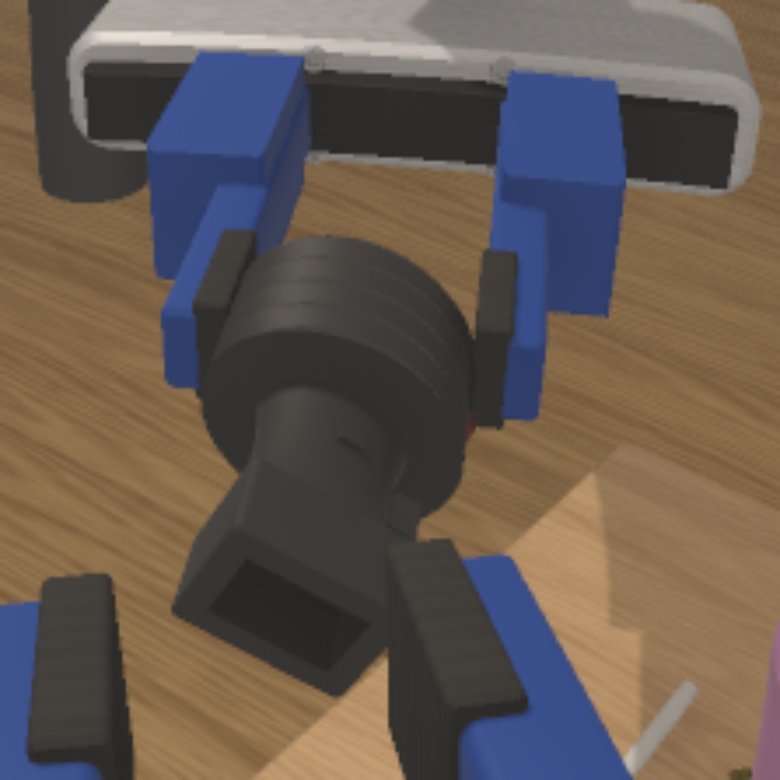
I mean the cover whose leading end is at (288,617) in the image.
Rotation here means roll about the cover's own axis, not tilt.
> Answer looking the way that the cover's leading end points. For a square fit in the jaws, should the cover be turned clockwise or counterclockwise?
clockwise
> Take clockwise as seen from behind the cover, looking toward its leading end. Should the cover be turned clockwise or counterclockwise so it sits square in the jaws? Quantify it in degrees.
clockwise, 29°
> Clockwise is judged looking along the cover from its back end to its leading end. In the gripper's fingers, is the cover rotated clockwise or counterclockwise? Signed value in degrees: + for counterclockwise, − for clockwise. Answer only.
+29
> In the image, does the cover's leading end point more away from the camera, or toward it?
toward
